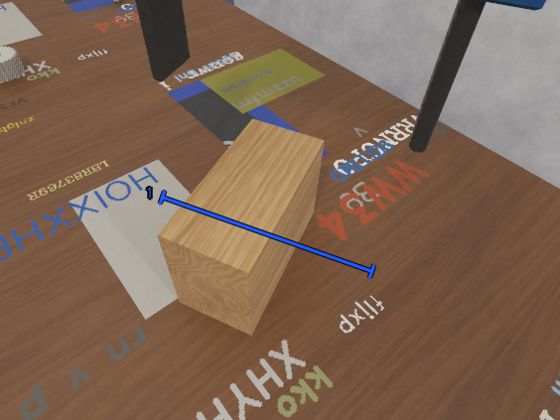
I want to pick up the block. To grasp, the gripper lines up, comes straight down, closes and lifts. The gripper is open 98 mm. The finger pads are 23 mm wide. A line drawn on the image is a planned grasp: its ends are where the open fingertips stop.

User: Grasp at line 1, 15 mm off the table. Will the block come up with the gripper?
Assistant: Yes
